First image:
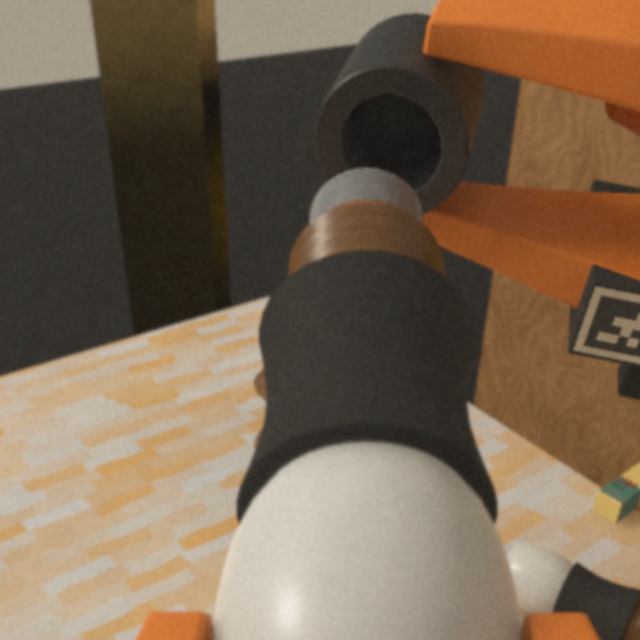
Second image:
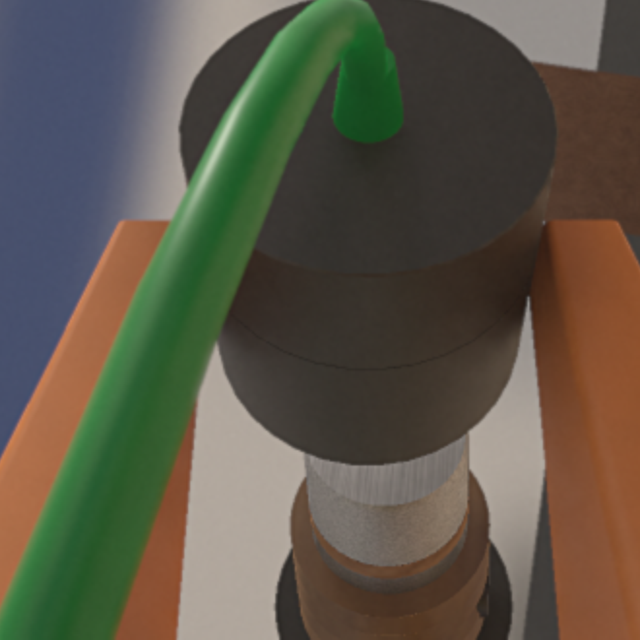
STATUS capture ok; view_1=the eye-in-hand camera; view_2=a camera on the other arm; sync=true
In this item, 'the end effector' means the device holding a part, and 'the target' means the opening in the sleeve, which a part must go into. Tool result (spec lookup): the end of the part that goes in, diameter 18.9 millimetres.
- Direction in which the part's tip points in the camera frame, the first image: [0.01, -0.74, 0.67]
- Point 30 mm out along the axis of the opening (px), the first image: [358, 226]
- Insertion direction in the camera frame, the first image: [0.20, -0.69, 0.70]
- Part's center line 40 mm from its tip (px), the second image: [394, 624]
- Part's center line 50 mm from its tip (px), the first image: [366, 425]
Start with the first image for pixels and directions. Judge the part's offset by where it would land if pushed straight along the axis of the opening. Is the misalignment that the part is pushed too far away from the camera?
Yes
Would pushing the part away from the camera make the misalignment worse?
Yes
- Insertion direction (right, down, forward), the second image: [0.00, -0.71, -0.70]
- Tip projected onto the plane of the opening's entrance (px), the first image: [390, 157]
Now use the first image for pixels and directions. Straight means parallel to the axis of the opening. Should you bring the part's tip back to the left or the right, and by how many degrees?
The right, 12°
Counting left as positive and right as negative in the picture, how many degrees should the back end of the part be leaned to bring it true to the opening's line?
12°
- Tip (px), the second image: [385, 433]
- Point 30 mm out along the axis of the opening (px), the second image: [368, 457]
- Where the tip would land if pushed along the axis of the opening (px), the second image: [388, 322]
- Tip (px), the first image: [366, 217]
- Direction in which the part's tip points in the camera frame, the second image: [-0.04, -0.83, -0.55]
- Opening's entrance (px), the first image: [390, 147]
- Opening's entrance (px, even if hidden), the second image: [368, 320]
